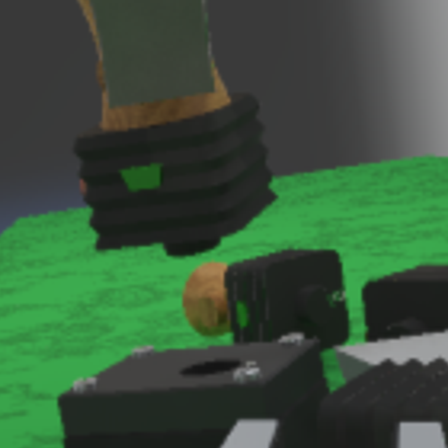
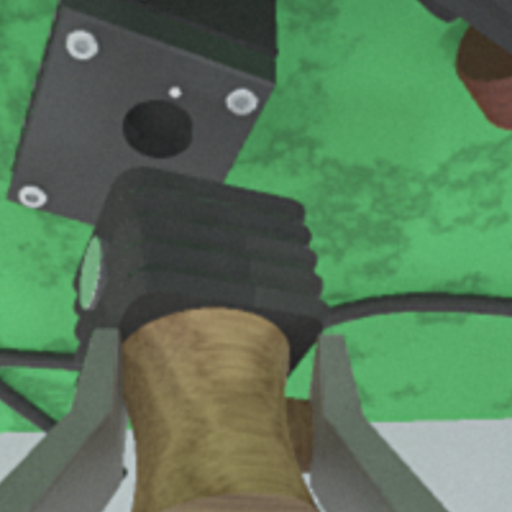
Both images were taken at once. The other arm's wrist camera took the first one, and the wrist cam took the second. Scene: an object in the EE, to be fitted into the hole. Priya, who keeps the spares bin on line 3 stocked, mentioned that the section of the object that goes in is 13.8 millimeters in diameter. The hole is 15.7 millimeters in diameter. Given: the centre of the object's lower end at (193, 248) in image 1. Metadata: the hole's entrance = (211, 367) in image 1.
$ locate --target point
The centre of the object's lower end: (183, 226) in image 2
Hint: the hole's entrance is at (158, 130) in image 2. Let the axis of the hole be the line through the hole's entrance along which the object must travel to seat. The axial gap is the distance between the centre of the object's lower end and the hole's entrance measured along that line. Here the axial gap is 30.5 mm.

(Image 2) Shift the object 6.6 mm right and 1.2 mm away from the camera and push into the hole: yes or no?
No. That move goes the wrong way. Tilt the object's back end 8° left and 2° towards the camera, pivoting on its tip. Shift the object 6.6 mm left and 1.2 mm away from the camera. Then guide it straight in.
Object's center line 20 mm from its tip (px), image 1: (176, 167)
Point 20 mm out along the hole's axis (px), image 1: (198, 288)
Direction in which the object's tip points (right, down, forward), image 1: [0.17, 0.94, 0.30]
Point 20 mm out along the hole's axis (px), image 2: (152, 191)
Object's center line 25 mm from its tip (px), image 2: (196, 328)
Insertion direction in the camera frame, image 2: [0.01, -0.76, 0.64]
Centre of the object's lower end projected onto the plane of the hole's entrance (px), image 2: (189, 128)
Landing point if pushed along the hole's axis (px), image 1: (213, 373)
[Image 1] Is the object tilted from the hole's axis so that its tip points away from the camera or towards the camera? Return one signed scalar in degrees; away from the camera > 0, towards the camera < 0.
8
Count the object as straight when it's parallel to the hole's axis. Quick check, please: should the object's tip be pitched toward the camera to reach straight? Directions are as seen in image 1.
Yes
